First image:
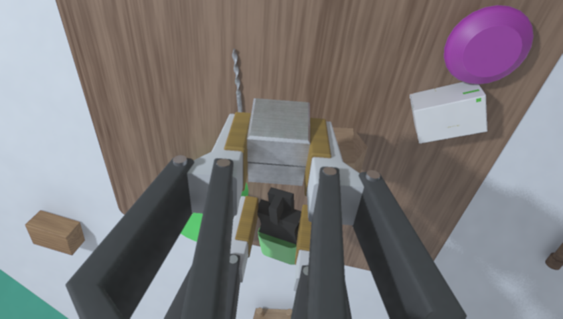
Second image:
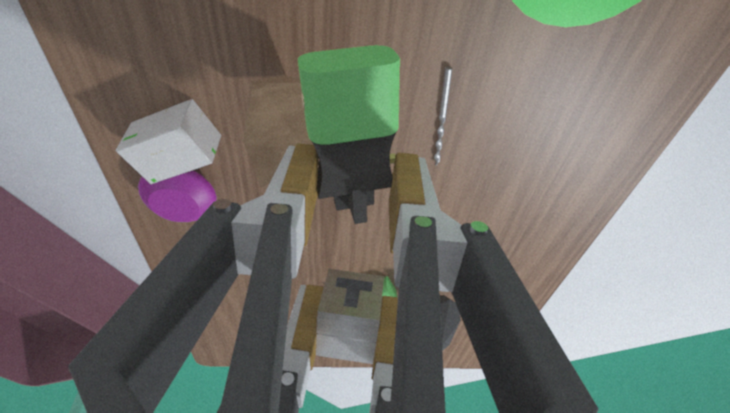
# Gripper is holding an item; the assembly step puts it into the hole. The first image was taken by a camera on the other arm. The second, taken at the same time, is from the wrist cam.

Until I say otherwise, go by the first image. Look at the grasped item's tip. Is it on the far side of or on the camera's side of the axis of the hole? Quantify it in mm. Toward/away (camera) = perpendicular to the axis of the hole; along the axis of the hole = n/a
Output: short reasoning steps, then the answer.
The first image: tip at (277, 199), hole at (276, 162)
The second image: tip at (356, 211), hole at (352, 292)
Let g be the gap along the axis, d the offset away from the first image's camera, and s the offset to the right in the first image
s ≈ 1.9 mm
In the first image it looks 20.9 mm out along the axis: 0.64 g - 0.77 d + 0.01 s = 20.9
In the second image it looks 29.9 mm out along the axis: 0.69 g + 0.72 d + 0.03 s = 29.9
Solving: g = 38.3 mm, d = 4.7 mm
So: Far side, 4.7 mm
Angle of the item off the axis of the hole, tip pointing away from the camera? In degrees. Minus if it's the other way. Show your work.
Tip at (277, 199)
50 mm back along its center line: (281, 243)
If it were straight, that would be at (273, 238)
The difference has a component of 4.5 px towards the camera
At about 1.34 px/mm, that's 4.5 / 1.34 = 3.4 mm
Its back end leans asin(3.4 / 50) = 4° that way, so its tip points away from the camera
So: 4
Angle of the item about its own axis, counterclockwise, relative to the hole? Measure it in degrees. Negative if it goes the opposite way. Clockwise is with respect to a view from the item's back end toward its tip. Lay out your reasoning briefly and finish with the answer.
Across its tip, its midline runs from (266, 195) to (288, 202)
Matched to the hole, that would run from (265, 198) to (289, 199)
So it's rolled about 19° counterclockwise
So: 19
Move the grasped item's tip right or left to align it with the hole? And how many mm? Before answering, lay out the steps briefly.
Tip at (277, 199), hole at (276, 162)
Gap along the axis ≈ 38.5 mm
Pushed straight in, it lands at (281, 155)
Its miss has a component of 3.9 px right
Scale that way ≈ 2.05 px/mm
Offset = 3.9 / 2.05 = 1.9 mm
So: Left, 1.9 mm
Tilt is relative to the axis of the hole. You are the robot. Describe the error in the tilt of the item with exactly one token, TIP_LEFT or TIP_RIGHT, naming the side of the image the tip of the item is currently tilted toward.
TIP_LEFT
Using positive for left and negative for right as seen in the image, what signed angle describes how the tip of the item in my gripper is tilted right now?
7°
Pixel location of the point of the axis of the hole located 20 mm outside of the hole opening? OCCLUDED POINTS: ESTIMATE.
(275, 186)
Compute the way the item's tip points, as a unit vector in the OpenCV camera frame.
[-0.06, -0.70, -0.71]
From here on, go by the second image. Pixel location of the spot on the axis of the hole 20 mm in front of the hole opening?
(356, 257)
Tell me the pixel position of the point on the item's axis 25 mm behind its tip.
(353, 154)
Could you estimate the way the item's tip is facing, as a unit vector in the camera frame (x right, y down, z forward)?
[0.04, 0.79, 0.62]
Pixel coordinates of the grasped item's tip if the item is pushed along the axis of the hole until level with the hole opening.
(349, 284)
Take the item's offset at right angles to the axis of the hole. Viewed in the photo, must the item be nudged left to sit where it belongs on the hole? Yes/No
No
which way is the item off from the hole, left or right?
left
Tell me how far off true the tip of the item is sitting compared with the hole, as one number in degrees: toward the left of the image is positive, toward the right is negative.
-7°
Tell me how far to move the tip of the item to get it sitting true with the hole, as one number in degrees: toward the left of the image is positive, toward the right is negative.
7°
